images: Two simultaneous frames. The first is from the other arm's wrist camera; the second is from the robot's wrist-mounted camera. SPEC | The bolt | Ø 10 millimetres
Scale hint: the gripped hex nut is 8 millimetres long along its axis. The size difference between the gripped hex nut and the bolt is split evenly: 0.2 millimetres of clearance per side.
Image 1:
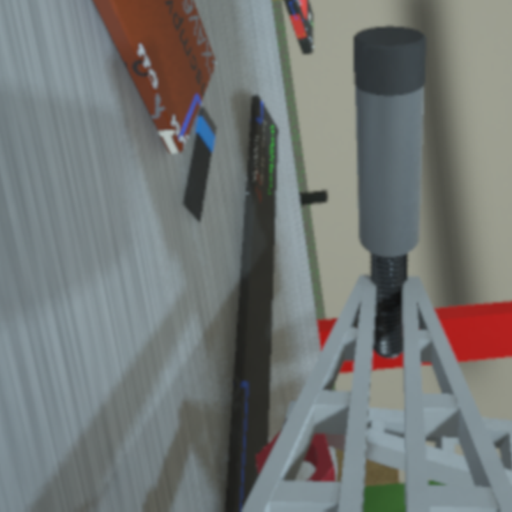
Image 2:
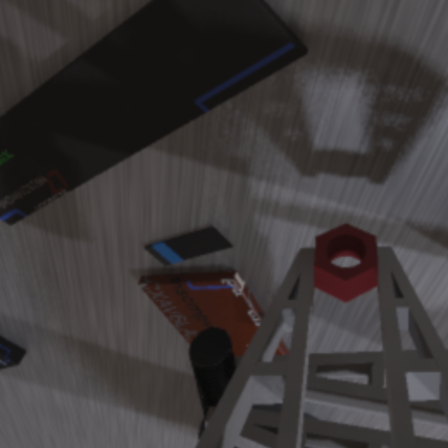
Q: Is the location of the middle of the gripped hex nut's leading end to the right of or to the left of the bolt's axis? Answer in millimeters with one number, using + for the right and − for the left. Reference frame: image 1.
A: -24.6

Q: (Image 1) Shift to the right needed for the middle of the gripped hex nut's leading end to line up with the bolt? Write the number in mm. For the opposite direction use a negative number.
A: 24.6

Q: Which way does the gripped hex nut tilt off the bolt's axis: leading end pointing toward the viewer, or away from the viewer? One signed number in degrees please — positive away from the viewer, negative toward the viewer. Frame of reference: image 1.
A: 0

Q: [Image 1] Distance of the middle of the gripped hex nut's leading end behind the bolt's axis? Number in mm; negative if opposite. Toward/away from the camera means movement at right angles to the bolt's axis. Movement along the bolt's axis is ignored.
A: -26.9

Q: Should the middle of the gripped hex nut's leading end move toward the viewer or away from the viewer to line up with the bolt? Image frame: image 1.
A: away
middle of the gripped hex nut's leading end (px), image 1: (294, 460)
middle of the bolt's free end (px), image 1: (388, 344)
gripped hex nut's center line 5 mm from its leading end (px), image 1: (296, 474)
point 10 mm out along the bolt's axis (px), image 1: (388, 370)
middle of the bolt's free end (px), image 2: (209, 345)
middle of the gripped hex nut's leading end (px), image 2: (345, 272)
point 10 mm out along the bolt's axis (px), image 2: (204, 318)
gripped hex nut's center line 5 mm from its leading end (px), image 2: (346, 259)
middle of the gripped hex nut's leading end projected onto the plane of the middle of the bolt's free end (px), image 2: (345, 278)
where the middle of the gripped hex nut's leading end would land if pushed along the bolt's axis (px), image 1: (294, 453)
